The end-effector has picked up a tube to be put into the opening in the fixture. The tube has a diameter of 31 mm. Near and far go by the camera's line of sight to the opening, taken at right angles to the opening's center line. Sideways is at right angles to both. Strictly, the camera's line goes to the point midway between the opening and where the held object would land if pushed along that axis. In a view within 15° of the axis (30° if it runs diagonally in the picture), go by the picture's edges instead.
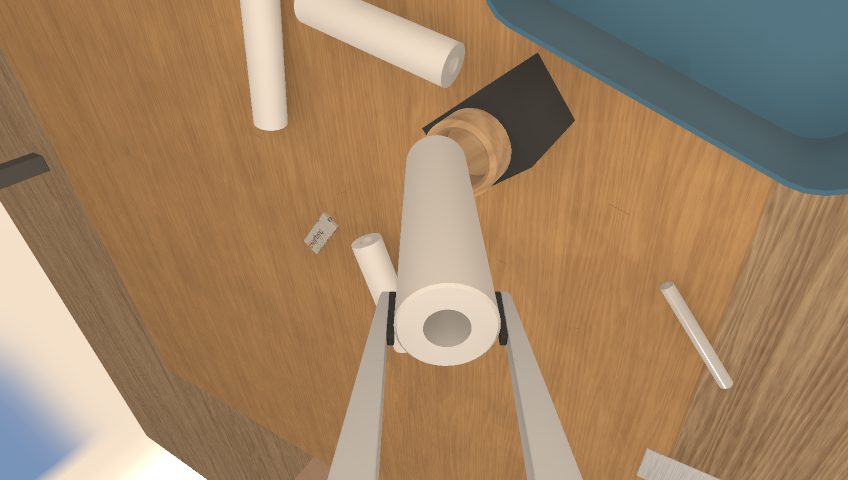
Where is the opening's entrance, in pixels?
(458, 160)
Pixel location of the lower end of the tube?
(436, 164)
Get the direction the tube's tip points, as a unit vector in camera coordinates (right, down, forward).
[0.00, -0.51, 0.86]
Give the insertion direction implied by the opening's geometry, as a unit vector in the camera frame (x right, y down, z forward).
[0.52, -0.50, 0.69]
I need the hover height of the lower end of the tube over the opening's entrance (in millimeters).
19
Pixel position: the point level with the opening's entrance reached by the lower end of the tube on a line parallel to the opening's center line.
(453, 150)
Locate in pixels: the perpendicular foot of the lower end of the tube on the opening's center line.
(441, 174)
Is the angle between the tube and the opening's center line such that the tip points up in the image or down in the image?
up
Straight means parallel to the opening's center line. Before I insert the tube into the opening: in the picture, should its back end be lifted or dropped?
Lifted
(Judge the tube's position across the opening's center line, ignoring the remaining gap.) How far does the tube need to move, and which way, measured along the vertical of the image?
6 mm toward the bottom
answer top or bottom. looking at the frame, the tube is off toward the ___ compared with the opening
top
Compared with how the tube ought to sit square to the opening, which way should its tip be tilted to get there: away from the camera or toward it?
Toward it
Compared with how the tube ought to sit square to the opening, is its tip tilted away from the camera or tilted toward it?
Away from the camera
